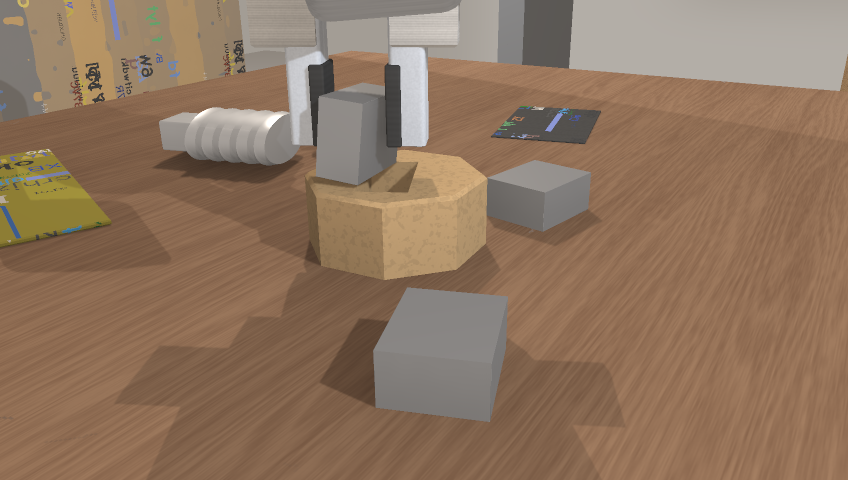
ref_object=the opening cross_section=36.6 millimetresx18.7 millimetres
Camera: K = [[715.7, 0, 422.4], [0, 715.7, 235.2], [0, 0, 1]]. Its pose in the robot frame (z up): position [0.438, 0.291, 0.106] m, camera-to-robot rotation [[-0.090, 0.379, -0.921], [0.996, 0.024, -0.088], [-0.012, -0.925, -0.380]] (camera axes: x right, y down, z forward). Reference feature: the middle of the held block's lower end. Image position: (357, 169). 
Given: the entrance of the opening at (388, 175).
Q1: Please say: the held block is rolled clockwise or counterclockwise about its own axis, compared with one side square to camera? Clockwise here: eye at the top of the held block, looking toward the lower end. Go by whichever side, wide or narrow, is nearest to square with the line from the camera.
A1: Clockwise

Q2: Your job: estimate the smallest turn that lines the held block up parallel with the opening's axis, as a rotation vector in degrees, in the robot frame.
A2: [6, 1, 0]

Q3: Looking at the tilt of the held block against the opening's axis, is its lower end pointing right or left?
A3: Left

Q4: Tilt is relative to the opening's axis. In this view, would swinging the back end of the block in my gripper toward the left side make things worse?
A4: No

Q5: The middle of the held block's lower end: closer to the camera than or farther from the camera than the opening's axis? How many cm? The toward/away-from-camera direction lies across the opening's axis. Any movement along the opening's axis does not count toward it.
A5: Farther, 0.4 cm

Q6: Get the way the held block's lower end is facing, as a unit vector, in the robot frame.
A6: [0.01, -0.10, -0.99]

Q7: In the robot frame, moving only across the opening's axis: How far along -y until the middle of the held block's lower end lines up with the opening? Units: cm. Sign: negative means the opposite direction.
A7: -1.2

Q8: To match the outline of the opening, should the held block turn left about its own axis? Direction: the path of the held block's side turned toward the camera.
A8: No

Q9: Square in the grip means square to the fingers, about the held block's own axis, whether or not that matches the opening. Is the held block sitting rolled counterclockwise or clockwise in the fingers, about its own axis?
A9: Clockwise

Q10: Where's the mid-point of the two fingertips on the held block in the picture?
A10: (361, 141)

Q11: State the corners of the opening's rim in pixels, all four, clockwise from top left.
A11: (370, 161), (418, 162), (408, 192), (353, 191)

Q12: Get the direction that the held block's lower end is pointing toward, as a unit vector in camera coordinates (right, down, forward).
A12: [-0.09, 0.92, 0.38]

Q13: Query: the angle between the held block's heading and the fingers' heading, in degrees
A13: 6°

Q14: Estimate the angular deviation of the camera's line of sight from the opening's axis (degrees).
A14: 72°

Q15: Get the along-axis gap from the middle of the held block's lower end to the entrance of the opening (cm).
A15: 0.2 cm

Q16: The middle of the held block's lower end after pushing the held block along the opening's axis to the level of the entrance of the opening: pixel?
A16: (358, 173)
